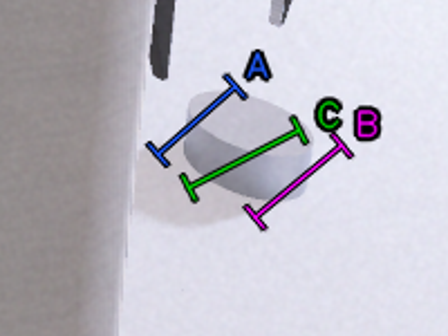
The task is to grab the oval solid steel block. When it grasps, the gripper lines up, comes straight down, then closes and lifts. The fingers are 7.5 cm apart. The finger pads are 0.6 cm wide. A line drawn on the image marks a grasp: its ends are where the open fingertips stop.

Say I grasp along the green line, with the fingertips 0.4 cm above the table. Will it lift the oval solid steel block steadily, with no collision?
Yes.
